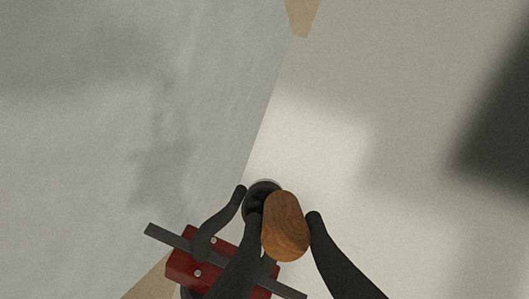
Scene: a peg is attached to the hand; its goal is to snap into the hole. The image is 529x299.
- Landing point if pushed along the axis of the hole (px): [281, 207]
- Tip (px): [281, 207]
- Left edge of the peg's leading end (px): [263, 207]

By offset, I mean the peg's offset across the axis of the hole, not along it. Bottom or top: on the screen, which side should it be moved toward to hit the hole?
bottom

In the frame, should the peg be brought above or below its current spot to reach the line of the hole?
Below
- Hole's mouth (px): [264, 210]
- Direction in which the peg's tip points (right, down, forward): [0.02, -0.06, 1.00]

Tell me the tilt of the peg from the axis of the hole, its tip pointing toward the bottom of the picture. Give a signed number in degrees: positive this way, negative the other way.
0.0
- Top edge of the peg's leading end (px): [281, 189]

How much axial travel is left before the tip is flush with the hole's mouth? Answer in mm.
Can't tell exactly when looking along the axis: roughly 0 to 5 mm. A side view would help.
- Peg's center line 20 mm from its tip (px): [283, 219]
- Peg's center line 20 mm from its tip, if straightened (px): [283, 219]

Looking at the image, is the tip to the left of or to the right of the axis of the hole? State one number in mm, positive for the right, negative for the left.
7.7

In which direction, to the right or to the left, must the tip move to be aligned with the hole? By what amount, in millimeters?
Left, 7.7 mm
